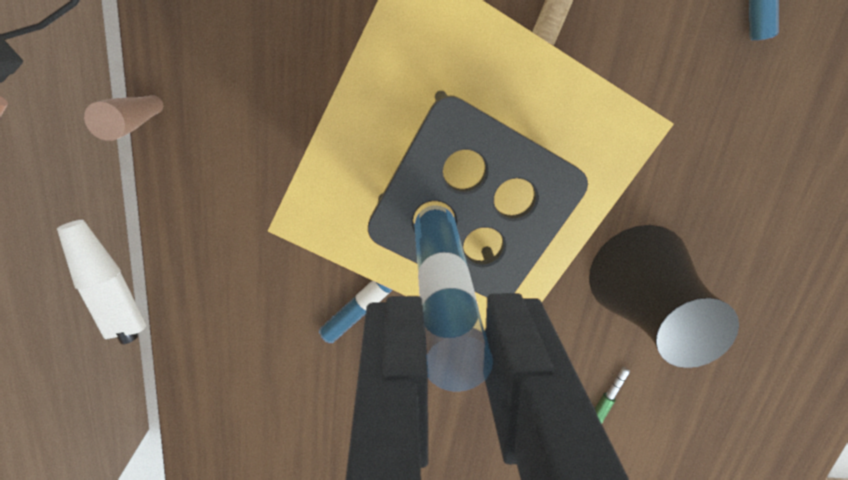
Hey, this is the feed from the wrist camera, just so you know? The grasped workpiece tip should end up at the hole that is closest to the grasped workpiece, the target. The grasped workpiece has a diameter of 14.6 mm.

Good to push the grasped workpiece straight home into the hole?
Yes. It's lined up and straight, so guide it straight in.
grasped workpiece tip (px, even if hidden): (434, 223)
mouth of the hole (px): (434, 221)
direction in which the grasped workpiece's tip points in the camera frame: [-0.04, -0.40, 0.92]
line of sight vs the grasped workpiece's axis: 22°
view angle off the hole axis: 22°
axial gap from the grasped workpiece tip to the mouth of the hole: 1.5 mm
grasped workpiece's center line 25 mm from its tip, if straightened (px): (439, 253)
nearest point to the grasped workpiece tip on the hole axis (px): (434, 223)
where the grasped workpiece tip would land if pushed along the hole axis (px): (434, 222)
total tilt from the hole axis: 0°
